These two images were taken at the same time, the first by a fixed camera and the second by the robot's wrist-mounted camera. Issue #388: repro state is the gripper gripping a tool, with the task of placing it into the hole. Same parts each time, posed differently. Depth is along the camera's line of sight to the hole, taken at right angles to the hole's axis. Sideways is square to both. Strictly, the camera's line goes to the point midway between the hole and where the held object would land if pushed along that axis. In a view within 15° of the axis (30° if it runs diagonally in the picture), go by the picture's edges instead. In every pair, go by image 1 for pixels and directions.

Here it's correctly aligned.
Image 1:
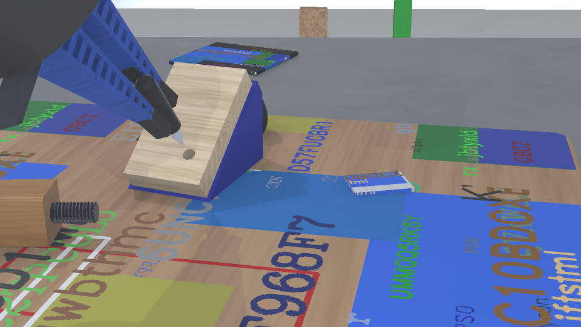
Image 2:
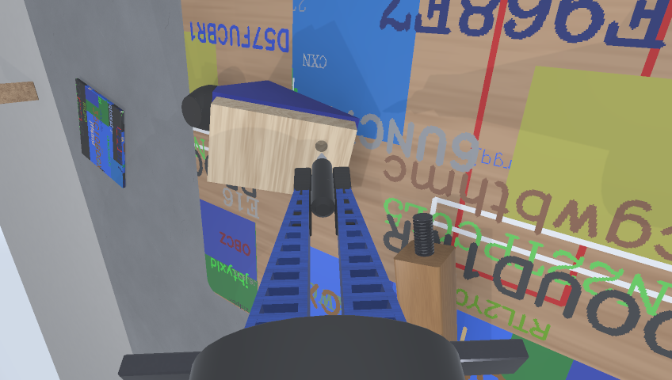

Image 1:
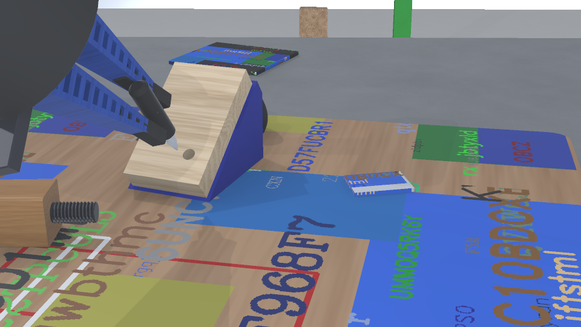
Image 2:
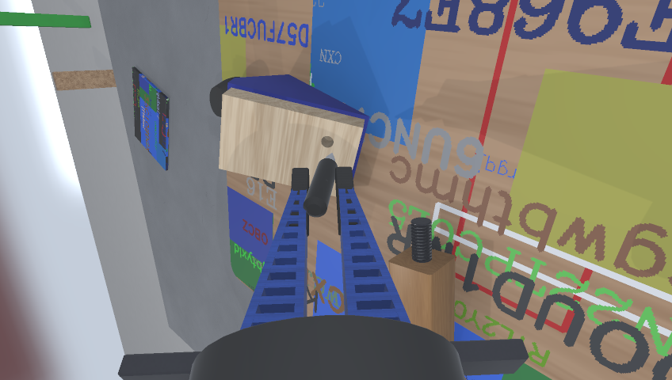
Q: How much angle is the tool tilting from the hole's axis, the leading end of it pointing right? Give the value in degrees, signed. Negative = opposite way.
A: 0.0

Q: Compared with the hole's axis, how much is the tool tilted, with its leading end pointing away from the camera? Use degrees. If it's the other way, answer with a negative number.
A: 0.0

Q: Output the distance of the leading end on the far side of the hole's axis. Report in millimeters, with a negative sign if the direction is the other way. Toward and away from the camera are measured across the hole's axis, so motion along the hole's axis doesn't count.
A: -2.1

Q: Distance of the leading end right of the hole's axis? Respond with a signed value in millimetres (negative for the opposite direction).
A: -3.7

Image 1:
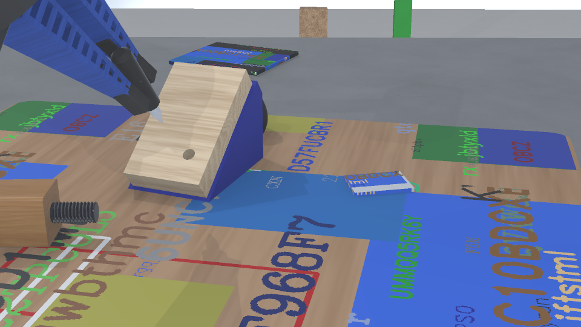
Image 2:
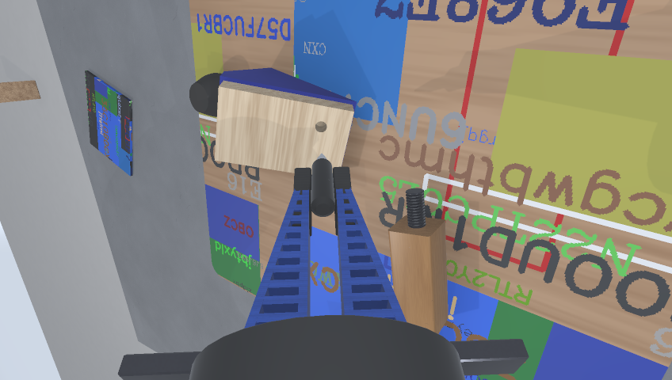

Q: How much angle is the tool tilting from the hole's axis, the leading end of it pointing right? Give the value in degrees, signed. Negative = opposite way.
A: -0.4

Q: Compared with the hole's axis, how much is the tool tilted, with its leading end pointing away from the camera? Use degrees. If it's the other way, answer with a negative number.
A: 0.3

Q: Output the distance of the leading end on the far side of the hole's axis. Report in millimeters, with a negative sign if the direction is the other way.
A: 2.1

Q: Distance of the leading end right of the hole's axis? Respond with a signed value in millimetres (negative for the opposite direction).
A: -2.9

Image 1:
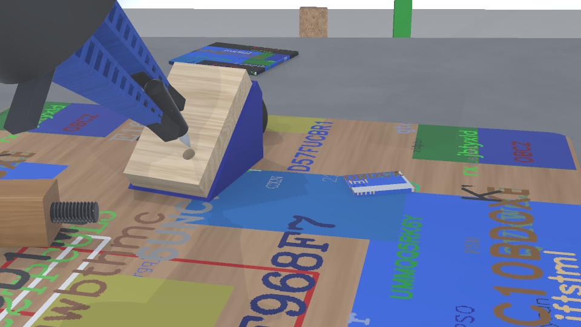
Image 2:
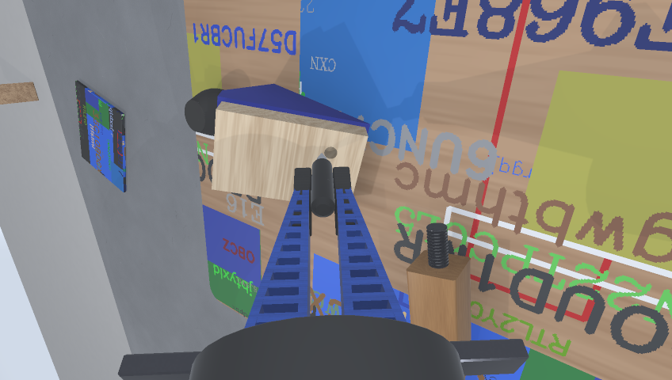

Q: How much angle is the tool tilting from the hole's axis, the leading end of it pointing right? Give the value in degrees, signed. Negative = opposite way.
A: 0.0

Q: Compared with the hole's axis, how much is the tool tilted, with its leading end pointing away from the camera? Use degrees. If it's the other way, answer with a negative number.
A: 0.0

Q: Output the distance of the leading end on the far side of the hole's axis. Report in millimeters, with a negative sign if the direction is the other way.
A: 3.8

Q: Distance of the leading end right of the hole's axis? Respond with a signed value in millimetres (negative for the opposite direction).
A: 2.4

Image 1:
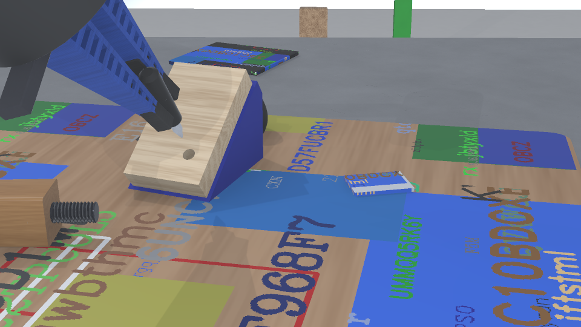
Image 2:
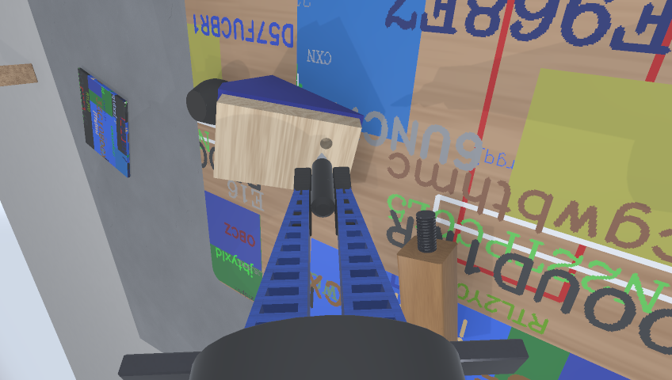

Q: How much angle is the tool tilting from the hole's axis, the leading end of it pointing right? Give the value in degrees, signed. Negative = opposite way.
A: -2.0

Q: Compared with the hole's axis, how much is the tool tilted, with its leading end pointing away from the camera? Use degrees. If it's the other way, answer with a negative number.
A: 1.7

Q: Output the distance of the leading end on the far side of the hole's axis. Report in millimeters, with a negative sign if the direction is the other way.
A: 2.0

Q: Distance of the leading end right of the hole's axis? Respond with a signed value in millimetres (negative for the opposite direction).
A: 1.6

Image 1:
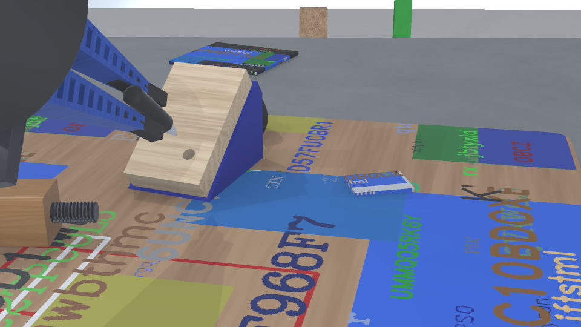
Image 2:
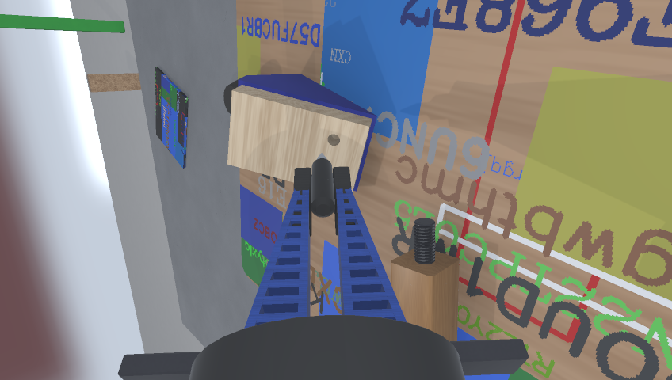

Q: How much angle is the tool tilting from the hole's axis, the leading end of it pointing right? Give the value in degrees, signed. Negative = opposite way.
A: 8.3

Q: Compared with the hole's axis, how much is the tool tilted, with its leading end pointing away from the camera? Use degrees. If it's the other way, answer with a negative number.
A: 10.3

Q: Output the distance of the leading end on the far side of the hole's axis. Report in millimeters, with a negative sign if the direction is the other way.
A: 4.7

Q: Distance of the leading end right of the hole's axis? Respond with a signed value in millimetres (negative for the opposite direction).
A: -0.1
